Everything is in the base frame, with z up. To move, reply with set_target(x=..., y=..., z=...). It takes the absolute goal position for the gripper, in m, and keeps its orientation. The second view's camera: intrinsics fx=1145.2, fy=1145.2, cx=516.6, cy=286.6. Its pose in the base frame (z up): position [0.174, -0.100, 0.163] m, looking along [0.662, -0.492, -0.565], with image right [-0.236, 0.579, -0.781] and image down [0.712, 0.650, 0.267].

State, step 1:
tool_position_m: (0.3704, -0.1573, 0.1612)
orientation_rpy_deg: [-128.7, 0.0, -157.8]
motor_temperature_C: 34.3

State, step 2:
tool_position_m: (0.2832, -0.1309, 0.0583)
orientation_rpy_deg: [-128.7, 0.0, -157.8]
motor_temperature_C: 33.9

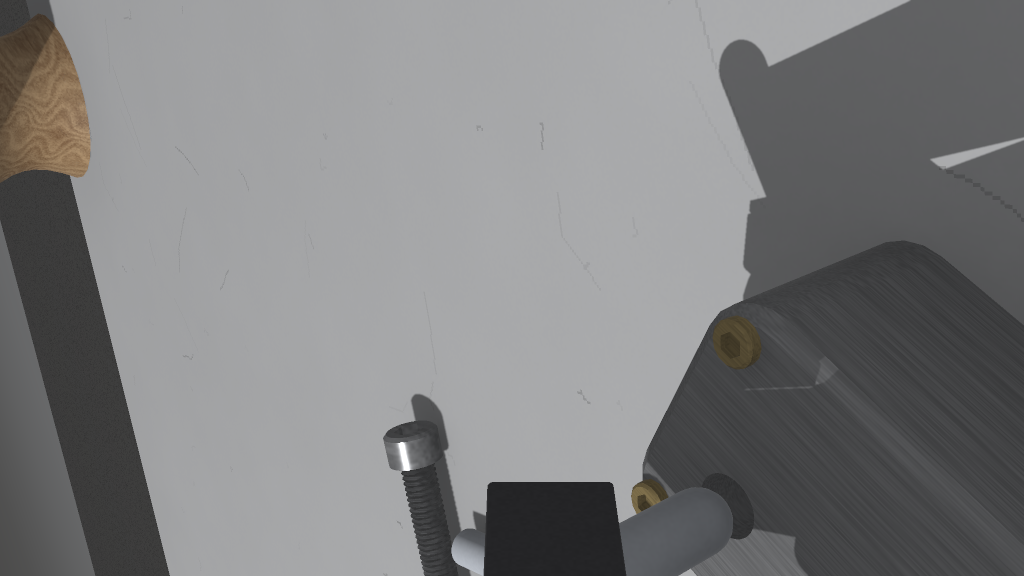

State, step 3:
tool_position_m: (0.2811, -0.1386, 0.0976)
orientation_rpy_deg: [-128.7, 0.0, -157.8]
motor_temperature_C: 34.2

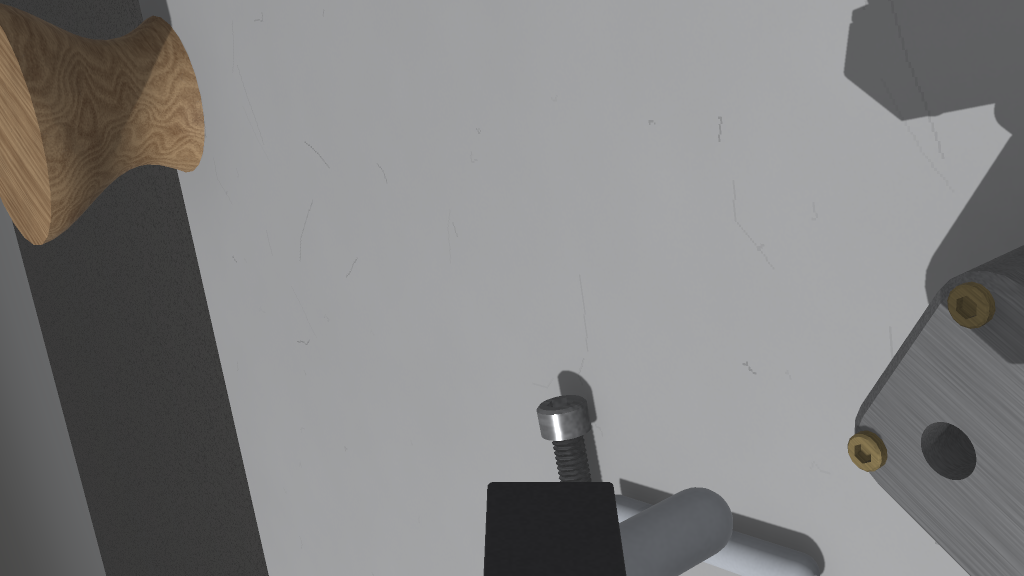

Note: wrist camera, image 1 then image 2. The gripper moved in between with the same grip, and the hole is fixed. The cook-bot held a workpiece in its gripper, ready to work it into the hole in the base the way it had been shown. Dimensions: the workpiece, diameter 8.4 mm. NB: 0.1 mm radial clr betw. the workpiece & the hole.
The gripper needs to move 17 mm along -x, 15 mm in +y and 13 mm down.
set_target(x=0.2641, y=-0.1236, z=0.0846)
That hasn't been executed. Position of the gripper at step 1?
(0.3704, -0.1573, 0.1612)
